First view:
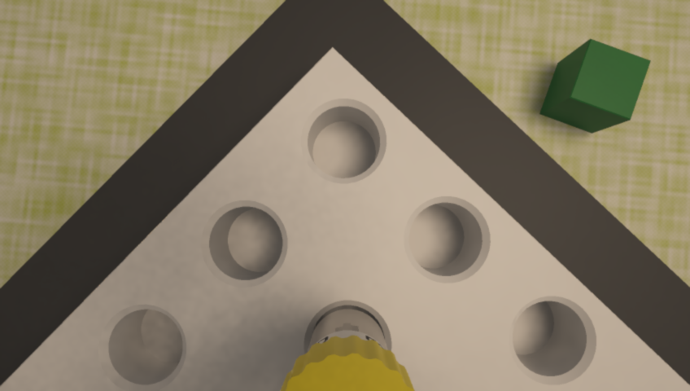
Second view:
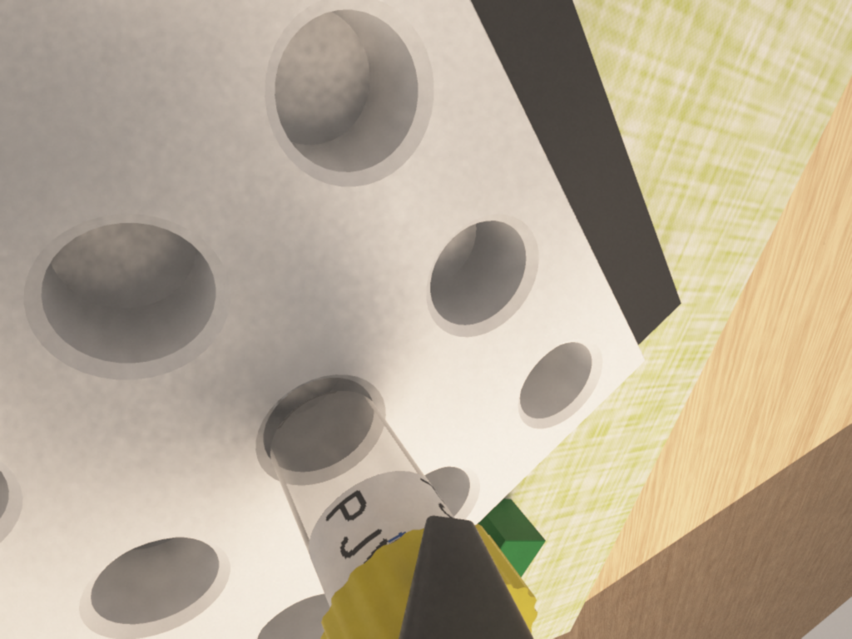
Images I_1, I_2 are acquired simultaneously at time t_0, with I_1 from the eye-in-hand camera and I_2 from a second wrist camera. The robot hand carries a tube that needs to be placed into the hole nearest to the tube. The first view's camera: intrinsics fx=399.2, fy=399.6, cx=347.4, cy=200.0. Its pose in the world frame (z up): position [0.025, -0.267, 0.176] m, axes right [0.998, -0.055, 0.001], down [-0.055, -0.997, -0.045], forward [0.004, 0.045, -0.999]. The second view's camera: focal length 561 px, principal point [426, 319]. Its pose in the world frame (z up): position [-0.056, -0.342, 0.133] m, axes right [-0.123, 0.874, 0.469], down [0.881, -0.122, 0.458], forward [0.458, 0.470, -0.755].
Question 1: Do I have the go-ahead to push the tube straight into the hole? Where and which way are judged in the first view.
Yes. It's lined up and straight, so guide it straight in.
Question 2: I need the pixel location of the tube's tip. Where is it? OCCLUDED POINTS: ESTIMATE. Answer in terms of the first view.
[347, 345]
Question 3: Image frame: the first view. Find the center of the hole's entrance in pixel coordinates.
[347, 344]
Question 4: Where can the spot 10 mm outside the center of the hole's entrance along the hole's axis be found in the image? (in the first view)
[347, 355]
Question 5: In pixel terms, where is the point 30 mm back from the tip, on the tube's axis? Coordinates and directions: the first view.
[347, 384]
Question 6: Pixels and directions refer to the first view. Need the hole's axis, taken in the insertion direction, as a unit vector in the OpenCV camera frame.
[0.00, 0.05, 1.00]
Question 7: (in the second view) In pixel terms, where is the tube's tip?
[326, 436]
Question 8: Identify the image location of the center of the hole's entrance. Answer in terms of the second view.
[324, 432]
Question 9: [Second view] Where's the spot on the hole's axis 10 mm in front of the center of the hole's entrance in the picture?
[341, 462]
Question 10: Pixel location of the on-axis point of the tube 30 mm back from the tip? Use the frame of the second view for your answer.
[386, 545]
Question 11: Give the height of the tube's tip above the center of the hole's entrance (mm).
1.4 mm
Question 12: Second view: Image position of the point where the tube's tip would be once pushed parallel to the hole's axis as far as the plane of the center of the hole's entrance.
[324, 432]
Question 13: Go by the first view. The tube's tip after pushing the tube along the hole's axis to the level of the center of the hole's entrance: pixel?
[347, 344]
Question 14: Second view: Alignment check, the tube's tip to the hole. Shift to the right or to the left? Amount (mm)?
0.0 mm
